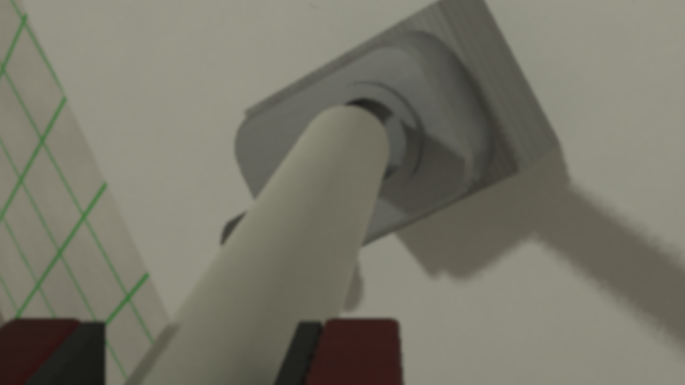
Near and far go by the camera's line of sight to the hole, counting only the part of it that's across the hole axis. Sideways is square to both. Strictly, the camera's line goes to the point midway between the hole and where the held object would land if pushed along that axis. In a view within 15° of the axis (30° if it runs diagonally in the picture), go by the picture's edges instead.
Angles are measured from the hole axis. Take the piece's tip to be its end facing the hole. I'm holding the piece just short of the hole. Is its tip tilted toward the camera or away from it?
Away from the camera.
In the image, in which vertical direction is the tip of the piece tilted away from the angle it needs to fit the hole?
Up
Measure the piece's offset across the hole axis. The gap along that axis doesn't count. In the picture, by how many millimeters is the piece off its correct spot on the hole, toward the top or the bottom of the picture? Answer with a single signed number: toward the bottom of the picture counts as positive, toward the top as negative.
-0.7 mm
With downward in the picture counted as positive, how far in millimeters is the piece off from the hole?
-0.7 mm
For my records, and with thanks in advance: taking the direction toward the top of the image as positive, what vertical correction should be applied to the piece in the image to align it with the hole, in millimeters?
-0.7 mm
